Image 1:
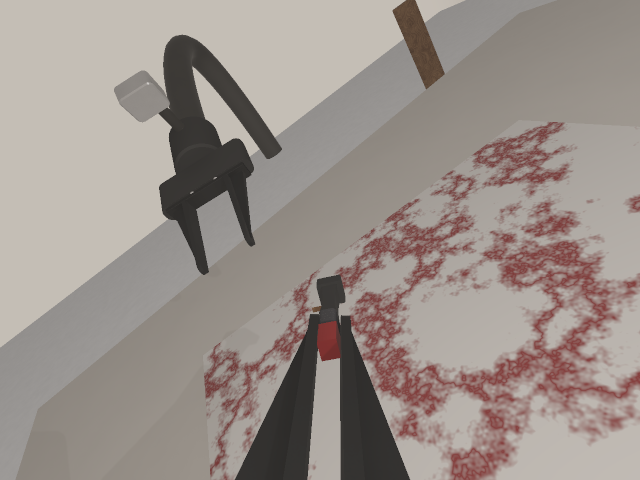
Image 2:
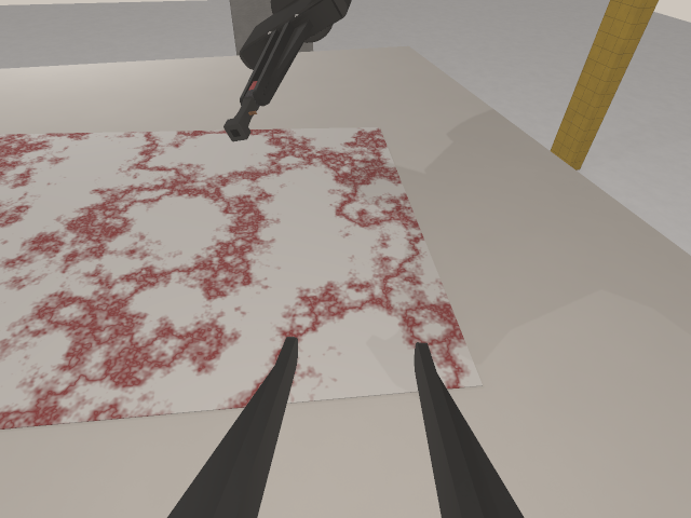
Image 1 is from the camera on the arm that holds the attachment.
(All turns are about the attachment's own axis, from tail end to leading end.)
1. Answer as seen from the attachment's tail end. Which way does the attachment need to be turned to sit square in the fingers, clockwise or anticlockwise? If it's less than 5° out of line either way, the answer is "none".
Clockwise
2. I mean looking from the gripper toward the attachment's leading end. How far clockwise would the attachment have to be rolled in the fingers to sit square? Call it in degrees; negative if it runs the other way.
+15
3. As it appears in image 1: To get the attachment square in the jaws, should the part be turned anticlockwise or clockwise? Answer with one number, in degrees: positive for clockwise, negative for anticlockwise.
+15
